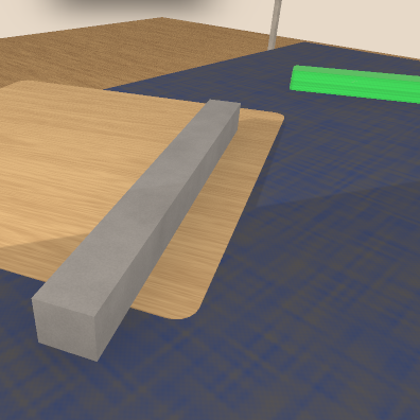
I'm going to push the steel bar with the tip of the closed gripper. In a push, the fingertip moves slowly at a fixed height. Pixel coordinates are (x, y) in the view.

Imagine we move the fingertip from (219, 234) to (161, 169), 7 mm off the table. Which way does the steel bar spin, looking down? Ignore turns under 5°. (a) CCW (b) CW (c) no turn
c
